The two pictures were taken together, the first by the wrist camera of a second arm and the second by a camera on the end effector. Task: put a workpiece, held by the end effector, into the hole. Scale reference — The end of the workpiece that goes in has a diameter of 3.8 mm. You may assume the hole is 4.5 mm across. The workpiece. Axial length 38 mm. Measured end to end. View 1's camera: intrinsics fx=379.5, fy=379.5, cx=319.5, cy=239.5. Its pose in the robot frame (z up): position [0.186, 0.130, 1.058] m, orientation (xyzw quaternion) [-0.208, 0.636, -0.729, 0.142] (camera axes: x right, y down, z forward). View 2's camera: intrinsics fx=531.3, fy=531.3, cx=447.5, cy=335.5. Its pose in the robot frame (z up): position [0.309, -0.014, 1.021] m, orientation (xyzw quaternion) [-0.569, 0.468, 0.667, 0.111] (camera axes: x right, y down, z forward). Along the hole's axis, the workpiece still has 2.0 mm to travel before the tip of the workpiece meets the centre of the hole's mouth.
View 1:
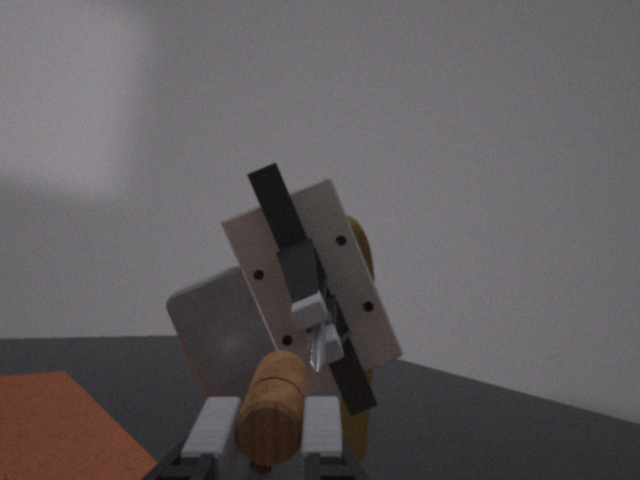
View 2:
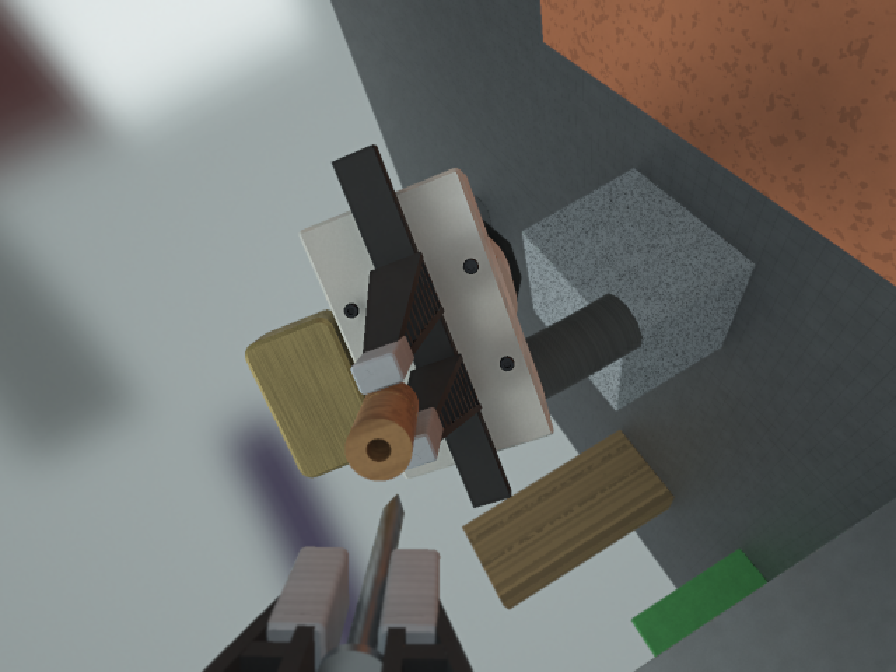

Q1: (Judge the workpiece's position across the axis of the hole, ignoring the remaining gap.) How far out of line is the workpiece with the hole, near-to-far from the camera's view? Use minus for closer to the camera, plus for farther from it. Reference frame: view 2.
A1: +7 mm
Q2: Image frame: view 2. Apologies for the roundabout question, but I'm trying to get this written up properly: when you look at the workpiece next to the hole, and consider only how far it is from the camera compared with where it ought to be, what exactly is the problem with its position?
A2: It's too far from the camera
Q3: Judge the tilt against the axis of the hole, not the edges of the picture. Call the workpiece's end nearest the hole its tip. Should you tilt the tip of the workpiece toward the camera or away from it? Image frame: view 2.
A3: away
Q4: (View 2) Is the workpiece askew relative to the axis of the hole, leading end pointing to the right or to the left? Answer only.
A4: right
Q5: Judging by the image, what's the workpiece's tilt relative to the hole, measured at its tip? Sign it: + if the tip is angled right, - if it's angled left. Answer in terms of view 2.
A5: 1.8°
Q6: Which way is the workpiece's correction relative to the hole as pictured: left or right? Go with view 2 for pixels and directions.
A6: Left
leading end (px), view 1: [317, 373]
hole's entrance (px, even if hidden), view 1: [281, 375]
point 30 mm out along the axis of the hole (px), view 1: [291, 333]
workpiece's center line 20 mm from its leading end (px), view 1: [319, 340]
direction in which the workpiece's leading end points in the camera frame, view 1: [-0.02, 0.14, -0.99]
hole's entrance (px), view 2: [378, 450]
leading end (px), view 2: [397, 495]
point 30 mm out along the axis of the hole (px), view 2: [349, 552]
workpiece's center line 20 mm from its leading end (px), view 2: [379, 570]
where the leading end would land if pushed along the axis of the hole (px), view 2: [398, 489]
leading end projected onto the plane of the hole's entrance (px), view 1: [317, 376]
